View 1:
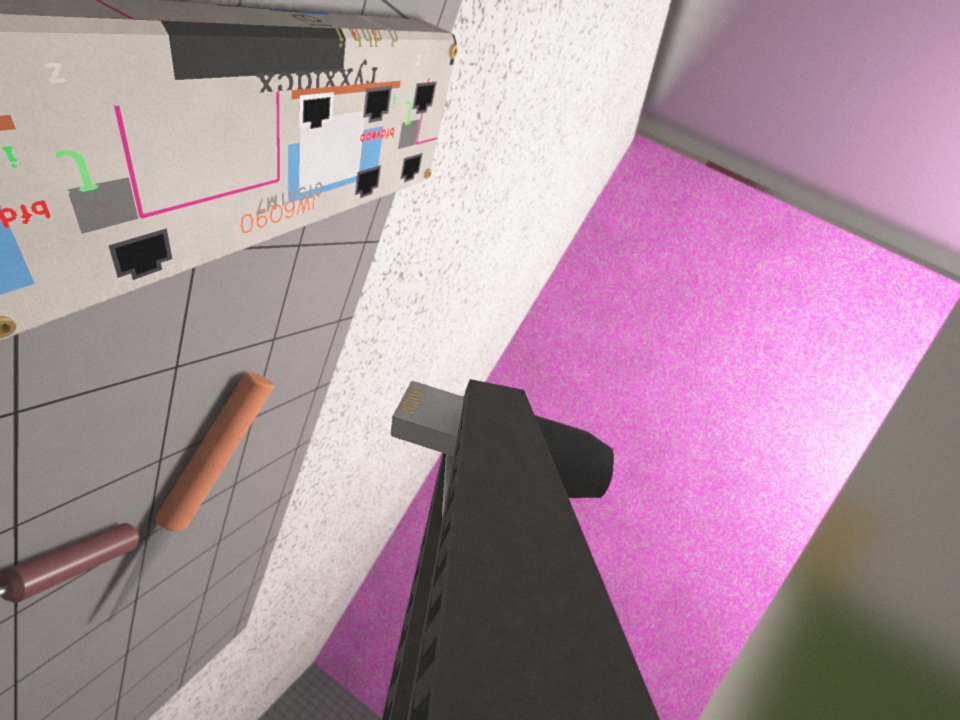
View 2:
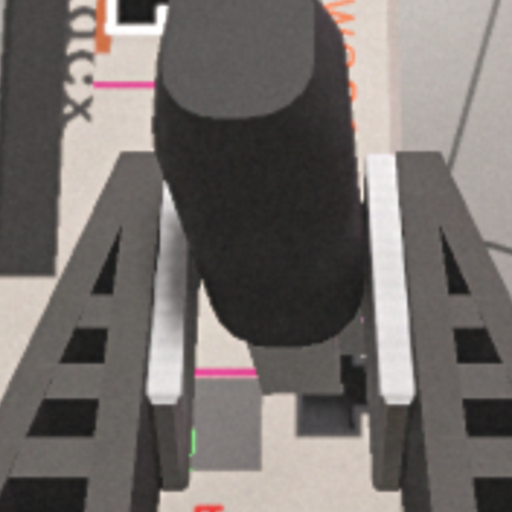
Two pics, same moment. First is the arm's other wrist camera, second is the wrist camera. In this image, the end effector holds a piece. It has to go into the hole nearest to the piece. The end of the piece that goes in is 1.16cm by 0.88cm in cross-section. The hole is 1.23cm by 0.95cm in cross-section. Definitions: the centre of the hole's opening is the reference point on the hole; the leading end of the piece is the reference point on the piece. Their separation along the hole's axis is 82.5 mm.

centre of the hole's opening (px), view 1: x=142, y=252
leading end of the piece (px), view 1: x=400, y=407
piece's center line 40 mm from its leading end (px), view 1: x=575, y=462
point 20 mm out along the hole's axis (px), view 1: x=197, y=289
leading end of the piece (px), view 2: x=302, y=329
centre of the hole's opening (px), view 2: x=328, y=384
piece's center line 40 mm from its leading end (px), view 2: x=251, y=96
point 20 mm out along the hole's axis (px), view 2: x=333, y=376
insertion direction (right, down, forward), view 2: [0.00, 0.30, 0.95]
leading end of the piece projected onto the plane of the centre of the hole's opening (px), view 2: x=293, y=381
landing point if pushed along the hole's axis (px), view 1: x=140, y=235
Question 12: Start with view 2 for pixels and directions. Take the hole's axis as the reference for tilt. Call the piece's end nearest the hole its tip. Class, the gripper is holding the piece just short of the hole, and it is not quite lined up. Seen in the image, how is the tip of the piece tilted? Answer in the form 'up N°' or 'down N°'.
down 15°
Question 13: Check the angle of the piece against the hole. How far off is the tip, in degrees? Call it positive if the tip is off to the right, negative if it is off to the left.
+5°
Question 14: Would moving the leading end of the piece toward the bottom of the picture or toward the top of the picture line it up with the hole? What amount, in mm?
down, 0.5 mm
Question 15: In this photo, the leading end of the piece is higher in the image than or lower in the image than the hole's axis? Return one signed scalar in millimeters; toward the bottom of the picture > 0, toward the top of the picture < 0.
-0.5
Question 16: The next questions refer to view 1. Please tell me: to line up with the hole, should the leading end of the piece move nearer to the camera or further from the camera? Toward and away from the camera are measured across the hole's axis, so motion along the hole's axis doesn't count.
further
